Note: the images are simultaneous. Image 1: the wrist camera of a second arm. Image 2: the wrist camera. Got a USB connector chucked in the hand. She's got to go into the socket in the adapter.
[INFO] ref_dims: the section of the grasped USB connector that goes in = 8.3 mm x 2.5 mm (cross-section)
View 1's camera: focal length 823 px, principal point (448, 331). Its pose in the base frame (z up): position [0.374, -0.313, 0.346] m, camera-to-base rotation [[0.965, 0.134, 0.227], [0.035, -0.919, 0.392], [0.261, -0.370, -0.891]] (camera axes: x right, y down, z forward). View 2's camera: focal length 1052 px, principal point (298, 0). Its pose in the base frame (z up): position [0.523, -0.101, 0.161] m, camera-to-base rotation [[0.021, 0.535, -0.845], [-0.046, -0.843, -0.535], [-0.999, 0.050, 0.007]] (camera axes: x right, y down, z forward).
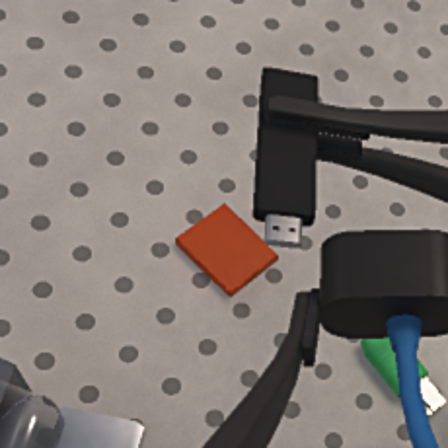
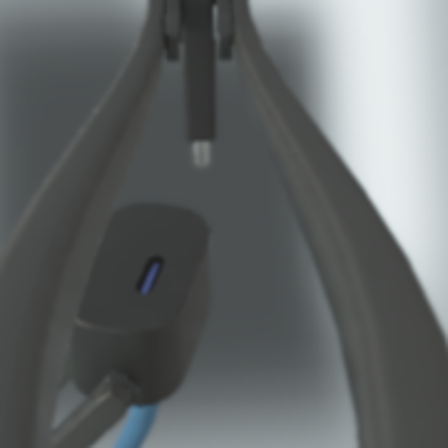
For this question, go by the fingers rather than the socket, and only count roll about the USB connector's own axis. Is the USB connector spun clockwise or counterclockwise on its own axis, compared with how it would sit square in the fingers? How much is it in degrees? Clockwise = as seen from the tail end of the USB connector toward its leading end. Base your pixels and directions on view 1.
clockwise, 1.6°
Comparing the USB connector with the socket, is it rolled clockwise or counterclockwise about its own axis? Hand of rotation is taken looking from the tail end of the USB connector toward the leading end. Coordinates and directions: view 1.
counterclockwise
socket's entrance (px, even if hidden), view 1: (402, 258)
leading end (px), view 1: (283, 244)
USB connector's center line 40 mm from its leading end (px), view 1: (288, 105)
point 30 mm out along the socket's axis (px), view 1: (398, 150)
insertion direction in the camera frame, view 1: [0.05, 0.90, -0.44]
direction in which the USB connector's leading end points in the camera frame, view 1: [0.05, 0.90, -0.44]
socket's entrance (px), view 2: (150, 274)
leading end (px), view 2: (202, 153)
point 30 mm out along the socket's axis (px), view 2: (142, 118)
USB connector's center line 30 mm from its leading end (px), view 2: (198, 5)
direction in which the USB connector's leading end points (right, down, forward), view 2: [-0.02, 0.88, 0.47]
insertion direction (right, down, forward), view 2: [-0.03, 0.88, 0.47]
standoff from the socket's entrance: 5.0 mm
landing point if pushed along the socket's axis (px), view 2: (202, 175)
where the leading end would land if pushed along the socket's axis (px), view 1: (282, 264)
